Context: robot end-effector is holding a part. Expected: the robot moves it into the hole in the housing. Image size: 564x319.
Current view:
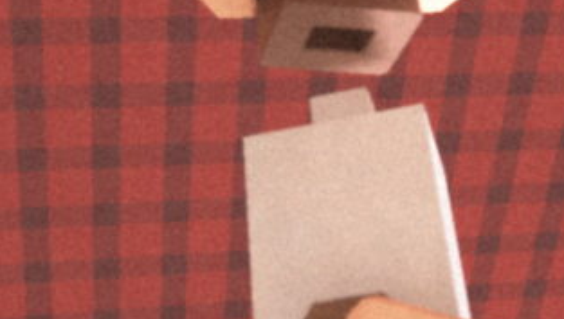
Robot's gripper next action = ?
Twist the part 28° clockwise, as seen from its tail end. Then push it straight in.
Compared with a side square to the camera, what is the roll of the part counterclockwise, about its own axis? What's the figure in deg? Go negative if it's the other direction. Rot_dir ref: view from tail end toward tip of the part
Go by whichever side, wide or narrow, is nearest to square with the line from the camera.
+8
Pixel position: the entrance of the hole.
x=339, y=40
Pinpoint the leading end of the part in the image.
x=341, y=100
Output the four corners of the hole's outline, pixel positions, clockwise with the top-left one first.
x=314, y=27, x=375, y=31, x=362, y=54, x=303, y=49
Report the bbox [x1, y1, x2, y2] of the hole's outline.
[303, 27, 375, 54]
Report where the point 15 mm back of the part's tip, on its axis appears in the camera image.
x=360, y=252
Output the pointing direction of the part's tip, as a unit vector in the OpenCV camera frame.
[-0.07, -0.81, 0.58]
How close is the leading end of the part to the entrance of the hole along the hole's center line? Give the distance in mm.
7 mm
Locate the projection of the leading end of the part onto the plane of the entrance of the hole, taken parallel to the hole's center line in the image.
x=335, y=40
